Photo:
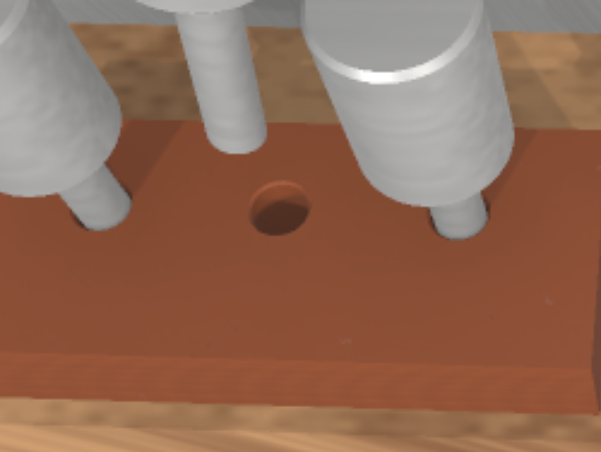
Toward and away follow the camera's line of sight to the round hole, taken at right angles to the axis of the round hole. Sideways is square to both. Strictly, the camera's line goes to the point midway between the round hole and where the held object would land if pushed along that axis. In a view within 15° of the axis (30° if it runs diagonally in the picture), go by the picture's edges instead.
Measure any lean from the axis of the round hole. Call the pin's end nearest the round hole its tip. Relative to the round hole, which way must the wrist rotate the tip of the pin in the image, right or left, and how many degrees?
Right, 12 degrees
